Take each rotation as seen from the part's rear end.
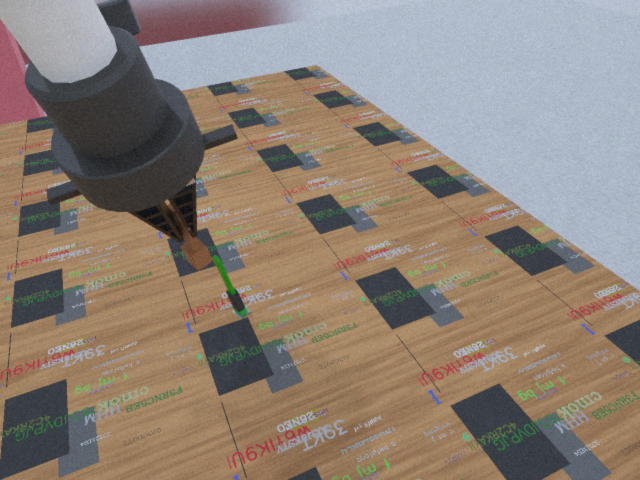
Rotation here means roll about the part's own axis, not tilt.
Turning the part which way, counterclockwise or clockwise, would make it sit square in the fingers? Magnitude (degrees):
23.9° clockwise

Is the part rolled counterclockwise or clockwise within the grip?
Counterclockwise
